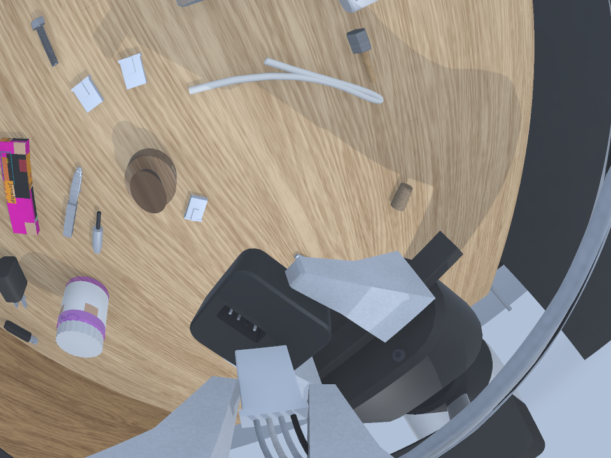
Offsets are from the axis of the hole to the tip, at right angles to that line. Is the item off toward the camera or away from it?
away
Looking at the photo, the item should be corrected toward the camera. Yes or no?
Yes
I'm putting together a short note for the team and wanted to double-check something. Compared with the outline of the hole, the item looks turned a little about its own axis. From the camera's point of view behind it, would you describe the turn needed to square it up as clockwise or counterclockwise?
Clockwise
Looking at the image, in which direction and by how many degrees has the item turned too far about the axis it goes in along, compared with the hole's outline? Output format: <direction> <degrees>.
counterclockwise 37
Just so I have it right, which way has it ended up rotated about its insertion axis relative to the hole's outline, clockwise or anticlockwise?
Anticlockwise
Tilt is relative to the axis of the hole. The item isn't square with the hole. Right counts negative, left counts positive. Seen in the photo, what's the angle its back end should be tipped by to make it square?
17°
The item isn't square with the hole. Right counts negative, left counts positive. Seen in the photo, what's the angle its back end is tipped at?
-17°
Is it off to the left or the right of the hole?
right
